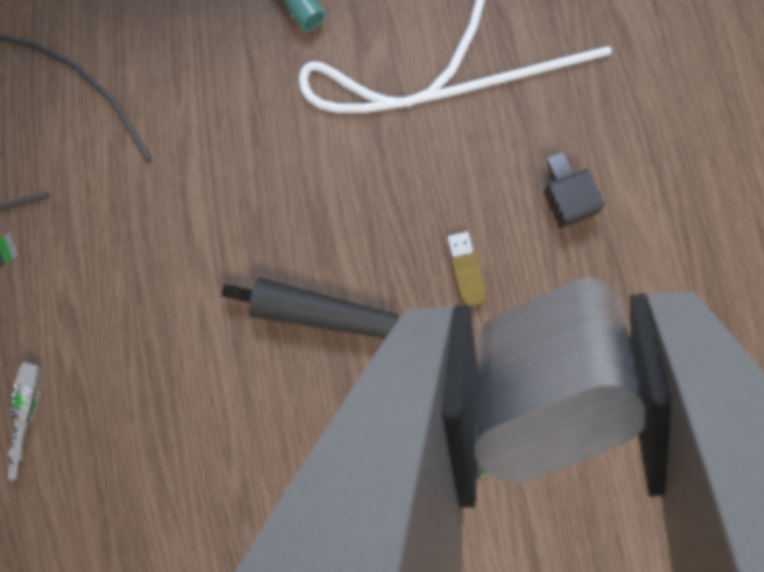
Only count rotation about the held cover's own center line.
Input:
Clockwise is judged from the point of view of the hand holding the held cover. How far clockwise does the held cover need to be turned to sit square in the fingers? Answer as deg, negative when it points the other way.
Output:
24
